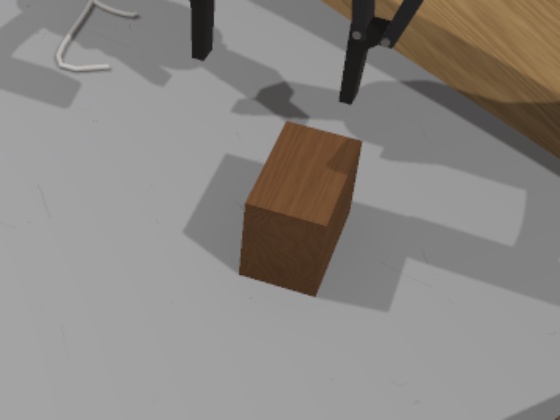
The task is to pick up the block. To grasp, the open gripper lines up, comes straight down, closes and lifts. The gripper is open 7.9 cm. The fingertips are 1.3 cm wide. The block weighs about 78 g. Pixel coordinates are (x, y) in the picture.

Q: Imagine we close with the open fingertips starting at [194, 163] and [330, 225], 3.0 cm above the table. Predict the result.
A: A finger hits the block on the way in.
